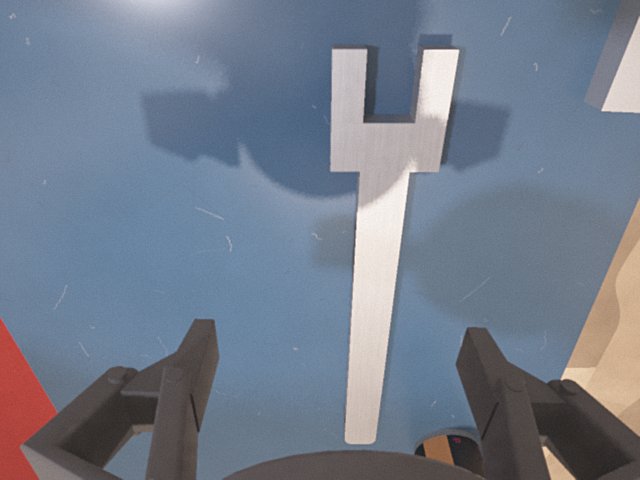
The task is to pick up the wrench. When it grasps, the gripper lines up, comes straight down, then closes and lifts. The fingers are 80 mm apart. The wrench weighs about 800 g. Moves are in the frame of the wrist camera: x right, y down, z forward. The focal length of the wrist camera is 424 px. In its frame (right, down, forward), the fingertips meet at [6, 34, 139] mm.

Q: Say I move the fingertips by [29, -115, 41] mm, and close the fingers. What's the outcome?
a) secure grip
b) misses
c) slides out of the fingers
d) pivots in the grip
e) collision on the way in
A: d

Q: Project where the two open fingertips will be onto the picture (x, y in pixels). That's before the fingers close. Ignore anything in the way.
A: [309, 44] and [497, 52]

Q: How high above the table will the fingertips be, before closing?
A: 6 mm

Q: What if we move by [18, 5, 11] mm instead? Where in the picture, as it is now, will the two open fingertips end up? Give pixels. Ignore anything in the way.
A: [275, 347] and [500, 354]

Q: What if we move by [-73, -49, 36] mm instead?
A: [60, 201] and [255, 207]

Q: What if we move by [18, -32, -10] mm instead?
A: [267, 242] and [529, 251]

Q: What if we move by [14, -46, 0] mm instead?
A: [260, 199] and [504, 207]

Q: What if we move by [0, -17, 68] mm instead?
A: [250, 271] and [414, 276]

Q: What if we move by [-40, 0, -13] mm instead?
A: [71, 349] and [341, 357]

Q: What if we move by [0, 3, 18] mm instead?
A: [228, 335] and [444, 342]

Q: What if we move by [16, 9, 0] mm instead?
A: [267, 367] and [510, 374]
